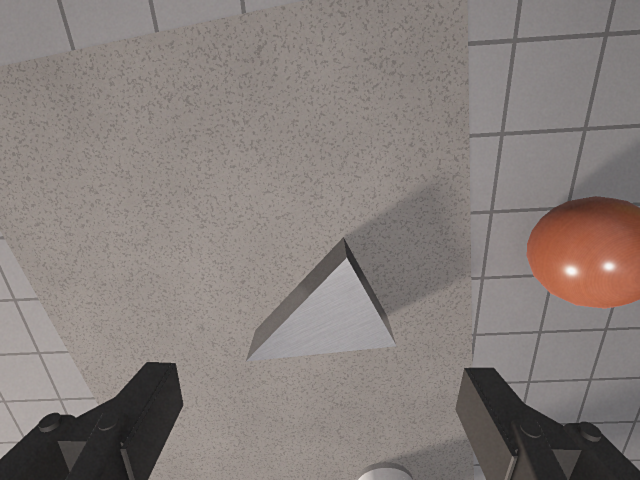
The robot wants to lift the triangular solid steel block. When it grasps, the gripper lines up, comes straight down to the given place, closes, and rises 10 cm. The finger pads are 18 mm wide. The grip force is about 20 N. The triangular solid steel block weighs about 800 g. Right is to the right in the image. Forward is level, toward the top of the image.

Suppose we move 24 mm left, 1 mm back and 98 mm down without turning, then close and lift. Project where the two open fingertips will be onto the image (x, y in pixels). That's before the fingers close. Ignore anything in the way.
[205, 261] and [358, 264]

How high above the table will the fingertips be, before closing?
18 mm

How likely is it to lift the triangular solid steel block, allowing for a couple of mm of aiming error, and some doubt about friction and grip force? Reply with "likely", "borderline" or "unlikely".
unlikely

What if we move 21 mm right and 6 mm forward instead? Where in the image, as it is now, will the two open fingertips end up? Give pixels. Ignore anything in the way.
[239, 369] and [525, 374]

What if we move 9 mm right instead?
[206, 384] and [485, 388]

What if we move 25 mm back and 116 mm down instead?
[253, 282] and [389, 284]

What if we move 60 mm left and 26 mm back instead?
[30, 438] and [285, 442]

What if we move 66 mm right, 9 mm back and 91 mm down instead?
[352, 279] and [509, 281]

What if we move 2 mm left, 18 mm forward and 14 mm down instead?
[182, 315] and [446, 319]
